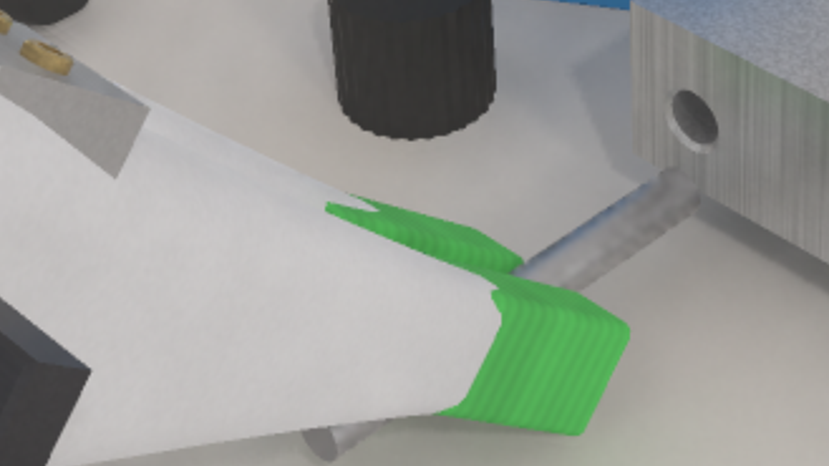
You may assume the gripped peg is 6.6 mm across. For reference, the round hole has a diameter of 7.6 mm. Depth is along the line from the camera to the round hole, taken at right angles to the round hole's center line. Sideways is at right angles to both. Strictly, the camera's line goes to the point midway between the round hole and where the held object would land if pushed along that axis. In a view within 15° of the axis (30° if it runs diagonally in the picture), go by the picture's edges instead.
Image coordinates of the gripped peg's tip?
(680, 190)
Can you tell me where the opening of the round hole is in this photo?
(691, 120)
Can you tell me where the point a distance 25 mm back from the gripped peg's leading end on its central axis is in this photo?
(540, 284)
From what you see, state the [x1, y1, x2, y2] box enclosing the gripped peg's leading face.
[660, 167, 700, 214]
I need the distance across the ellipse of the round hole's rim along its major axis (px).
62
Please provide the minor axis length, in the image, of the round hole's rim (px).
37
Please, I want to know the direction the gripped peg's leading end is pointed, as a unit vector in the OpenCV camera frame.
[0.71, -0.37, 0.60]
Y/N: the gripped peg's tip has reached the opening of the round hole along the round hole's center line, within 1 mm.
Yes
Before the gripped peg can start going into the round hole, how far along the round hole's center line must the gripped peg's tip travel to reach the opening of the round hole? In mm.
0.3 mm
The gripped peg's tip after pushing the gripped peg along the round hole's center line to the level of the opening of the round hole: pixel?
(681, 189)
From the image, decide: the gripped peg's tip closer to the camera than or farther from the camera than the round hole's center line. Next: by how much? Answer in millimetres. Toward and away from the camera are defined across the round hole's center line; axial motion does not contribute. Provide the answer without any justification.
10.1 mm farther
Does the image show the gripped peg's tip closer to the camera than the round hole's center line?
No
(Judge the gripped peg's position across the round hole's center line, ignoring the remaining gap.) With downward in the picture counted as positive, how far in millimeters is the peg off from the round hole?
+6.2 mm
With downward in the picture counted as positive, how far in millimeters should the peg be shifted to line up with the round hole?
-6.2 mm
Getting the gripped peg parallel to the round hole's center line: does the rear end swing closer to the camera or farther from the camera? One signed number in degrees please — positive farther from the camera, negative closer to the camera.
+1.5
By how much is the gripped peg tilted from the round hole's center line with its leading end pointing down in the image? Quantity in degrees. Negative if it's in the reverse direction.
+1.5
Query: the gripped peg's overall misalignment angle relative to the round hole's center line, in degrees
2.1
